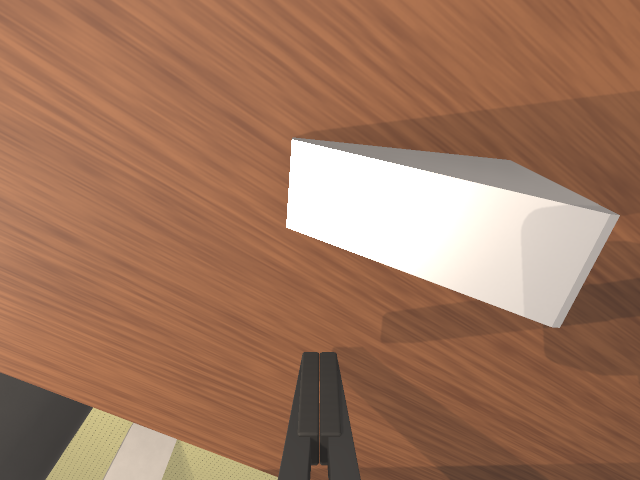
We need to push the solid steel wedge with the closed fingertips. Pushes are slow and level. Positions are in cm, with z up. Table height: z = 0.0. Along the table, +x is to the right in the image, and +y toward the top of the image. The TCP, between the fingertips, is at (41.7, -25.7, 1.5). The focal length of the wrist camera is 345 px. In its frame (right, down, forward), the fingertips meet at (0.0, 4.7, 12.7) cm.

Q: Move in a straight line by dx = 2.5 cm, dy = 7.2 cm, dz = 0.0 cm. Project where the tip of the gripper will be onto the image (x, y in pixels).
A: (409, 176)

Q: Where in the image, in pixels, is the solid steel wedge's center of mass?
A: (437, 214)

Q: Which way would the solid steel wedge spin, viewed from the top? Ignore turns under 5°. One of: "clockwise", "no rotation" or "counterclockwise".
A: clockwise
